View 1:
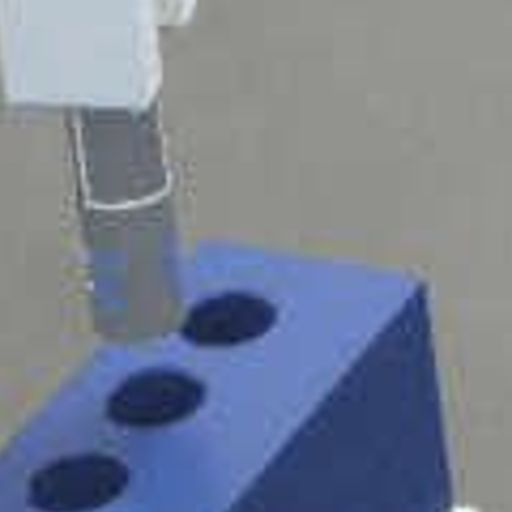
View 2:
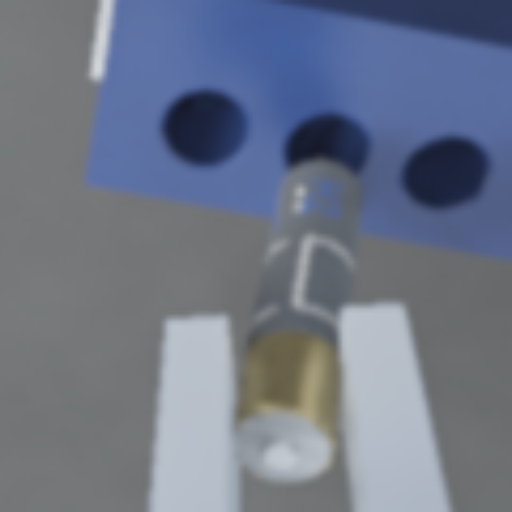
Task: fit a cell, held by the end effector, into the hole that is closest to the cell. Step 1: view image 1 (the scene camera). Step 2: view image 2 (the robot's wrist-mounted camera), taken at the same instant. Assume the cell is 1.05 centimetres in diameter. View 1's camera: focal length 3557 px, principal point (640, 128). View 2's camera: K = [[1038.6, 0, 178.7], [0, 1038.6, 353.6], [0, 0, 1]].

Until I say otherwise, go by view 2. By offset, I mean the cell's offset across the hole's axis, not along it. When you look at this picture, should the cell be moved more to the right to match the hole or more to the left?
right

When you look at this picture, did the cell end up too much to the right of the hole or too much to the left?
left

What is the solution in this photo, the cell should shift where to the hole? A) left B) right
B

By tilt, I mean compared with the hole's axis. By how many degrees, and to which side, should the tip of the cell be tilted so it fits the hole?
9° to the left
